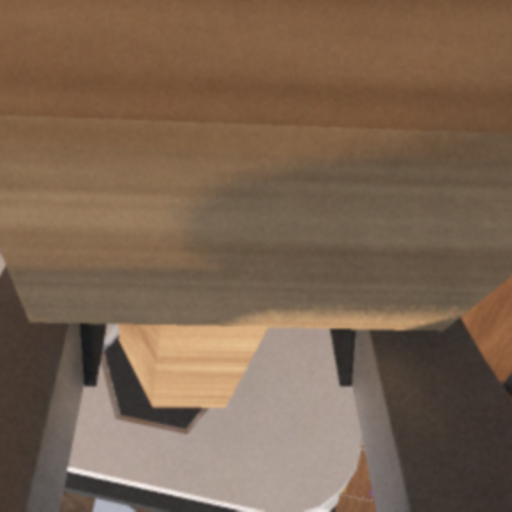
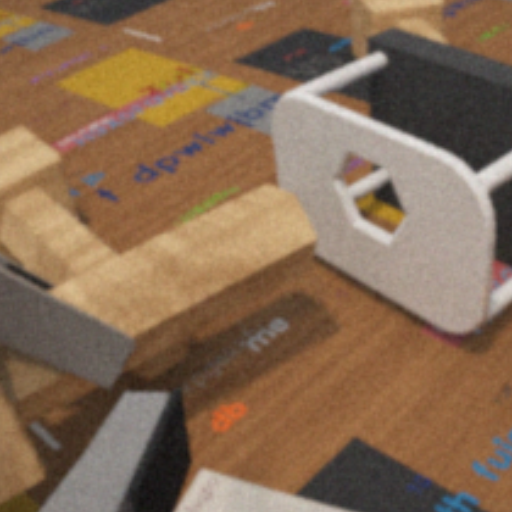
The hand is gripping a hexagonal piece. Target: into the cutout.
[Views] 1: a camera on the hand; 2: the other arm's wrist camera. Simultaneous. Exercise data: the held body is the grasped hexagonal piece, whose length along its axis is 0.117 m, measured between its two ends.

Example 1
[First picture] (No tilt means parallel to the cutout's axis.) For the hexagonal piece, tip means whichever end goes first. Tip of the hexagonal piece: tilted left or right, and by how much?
Left by 5°

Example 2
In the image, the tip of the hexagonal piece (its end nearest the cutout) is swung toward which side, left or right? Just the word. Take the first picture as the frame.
left

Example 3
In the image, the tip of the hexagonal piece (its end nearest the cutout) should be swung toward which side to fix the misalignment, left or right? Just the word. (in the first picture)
right

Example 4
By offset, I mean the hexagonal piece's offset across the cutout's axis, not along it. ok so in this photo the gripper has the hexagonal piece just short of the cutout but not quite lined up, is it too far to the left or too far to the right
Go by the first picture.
too far to the right

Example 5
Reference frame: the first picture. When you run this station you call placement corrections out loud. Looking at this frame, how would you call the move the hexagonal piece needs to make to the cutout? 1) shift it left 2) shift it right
1

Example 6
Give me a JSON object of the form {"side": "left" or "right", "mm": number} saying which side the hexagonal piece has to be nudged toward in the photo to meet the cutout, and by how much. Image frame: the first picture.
{"side": "left", "mm": 5}

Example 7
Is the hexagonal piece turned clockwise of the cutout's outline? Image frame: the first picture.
No.

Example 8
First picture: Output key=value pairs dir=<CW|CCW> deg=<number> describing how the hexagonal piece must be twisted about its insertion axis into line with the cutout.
dir=CW deg=11

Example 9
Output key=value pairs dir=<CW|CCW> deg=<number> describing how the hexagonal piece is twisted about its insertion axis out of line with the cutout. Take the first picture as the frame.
dir=CCW deg=11

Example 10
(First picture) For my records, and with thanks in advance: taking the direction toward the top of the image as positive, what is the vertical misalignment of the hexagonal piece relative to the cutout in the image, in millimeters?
-2 mm

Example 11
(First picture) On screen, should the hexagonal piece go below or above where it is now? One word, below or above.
above
